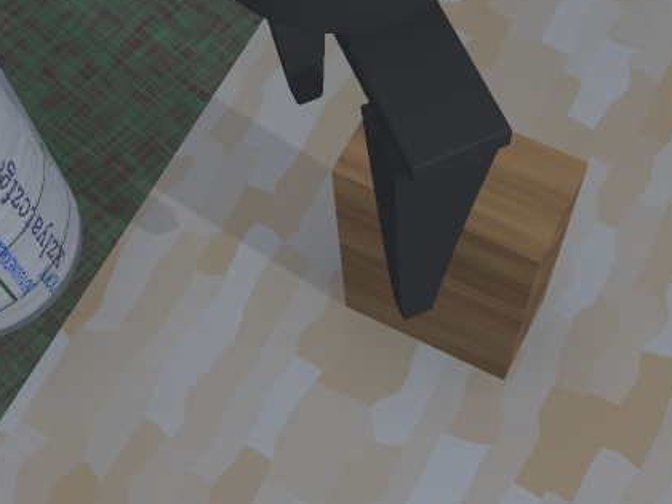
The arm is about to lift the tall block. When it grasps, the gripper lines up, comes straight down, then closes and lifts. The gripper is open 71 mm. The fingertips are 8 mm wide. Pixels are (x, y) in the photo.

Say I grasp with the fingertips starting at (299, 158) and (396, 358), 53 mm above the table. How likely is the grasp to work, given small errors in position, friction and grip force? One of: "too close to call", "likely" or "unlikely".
unlikely
